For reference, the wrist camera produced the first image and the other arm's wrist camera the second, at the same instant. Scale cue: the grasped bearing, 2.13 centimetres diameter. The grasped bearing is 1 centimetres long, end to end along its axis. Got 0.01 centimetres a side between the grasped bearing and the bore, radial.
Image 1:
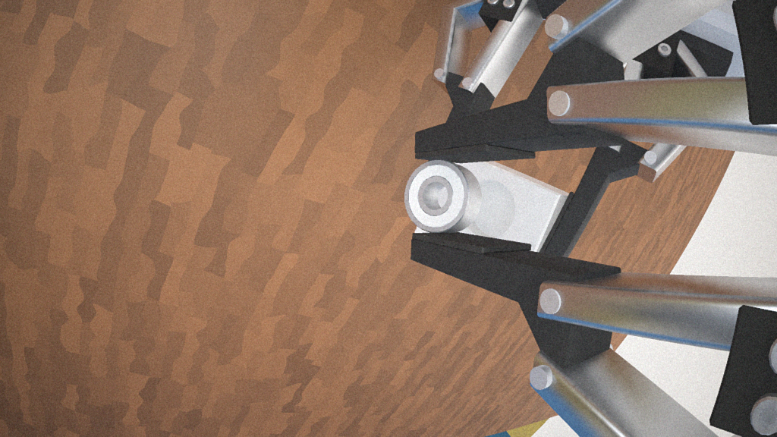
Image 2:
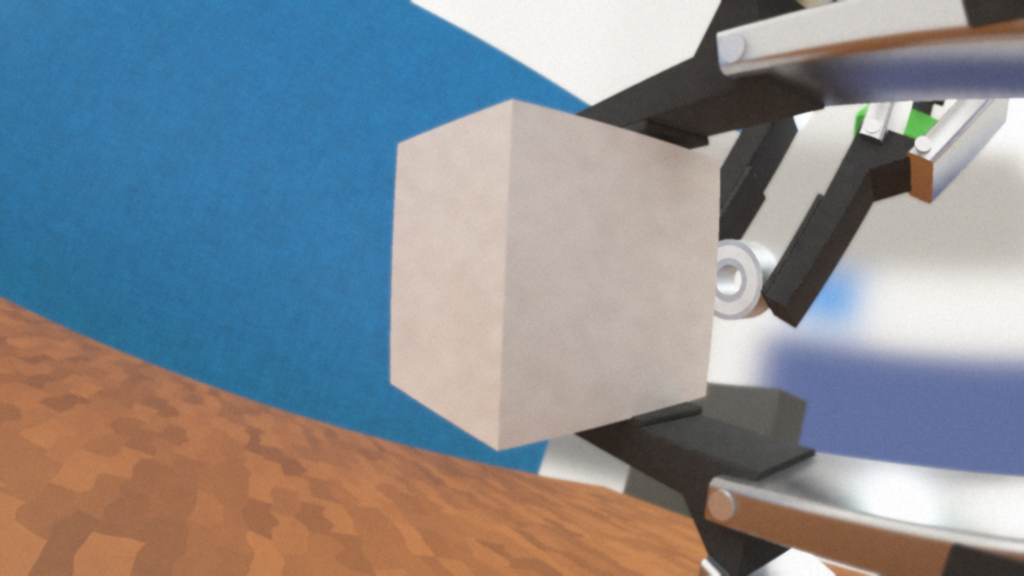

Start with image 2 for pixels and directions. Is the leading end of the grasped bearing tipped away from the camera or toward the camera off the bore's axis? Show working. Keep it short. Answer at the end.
Leading end at (728, 280)
10 mm back along its center line: (747, 279)
If it were straight, that would be at (746, 280)
The difference has a component of 1.8 px toward the camera
At about 3.08 px/mm, that's 1.8 / 3.08 = 0.6 mm
Its back end leans asin(0.6 / 10) = 3° that way, so its leading end points away from the camera
Answer: Away
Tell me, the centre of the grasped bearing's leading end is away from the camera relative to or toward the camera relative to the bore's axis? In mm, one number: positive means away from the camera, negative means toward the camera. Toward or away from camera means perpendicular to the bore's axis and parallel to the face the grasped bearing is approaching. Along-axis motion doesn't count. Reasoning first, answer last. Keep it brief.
Image 2: leading end at (728, 280), bore at (660, 267)
Image 1: leading end at (449, 198), bore at (487, 208)
Let g be the gap along the axis, d the offset away from image 2's camera, and s the offset downward in image 2
s ≈ 2.8 mm
In image 2 it looks 18.3 mm out along the axis: 0.62 g - 0.79 d + 0.02 s = 18.3
In image 1 it looks -3.0 mm across the axis (down is positive): 0.9 d - 0.43 s = -3.0
Solving: g = 26.9 mm, d = -2.0 mm
Answer: -2.0
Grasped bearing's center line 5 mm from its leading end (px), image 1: (442, 197)
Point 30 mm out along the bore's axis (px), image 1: (449, 208)
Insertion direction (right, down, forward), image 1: [0.60, -0.01, 0.80]
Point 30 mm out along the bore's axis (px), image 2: (727, 269)
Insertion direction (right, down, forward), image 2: [-0.82, 0.01, -0.58]
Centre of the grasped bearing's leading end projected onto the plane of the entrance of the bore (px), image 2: (667, 279)
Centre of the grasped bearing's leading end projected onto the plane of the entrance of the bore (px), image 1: (483, 200)
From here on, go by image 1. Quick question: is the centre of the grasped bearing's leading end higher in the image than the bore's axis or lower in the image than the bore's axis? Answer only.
Higher
